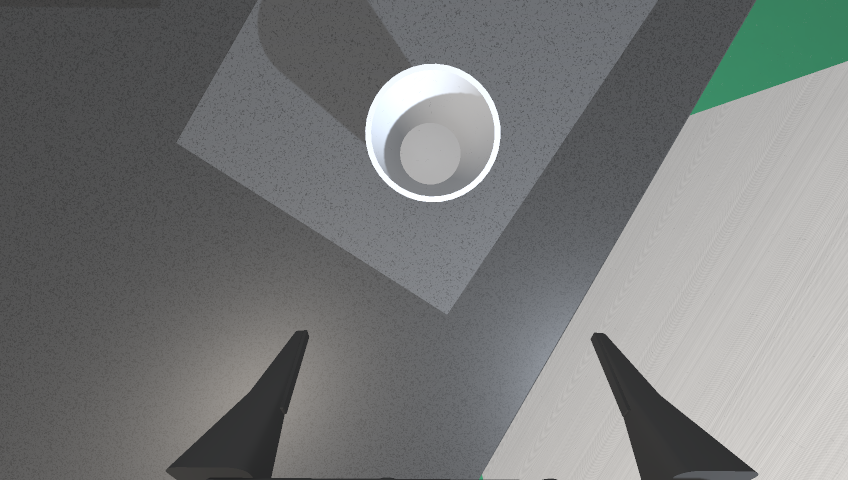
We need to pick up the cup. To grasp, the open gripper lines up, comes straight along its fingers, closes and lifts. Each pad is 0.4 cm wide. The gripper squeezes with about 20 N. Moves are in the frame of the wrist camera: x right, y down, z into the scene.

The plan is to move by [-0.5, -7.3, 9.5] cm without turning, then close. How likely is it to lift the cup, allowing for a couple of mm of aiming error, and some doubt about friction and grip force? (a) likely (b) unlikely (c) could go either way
c
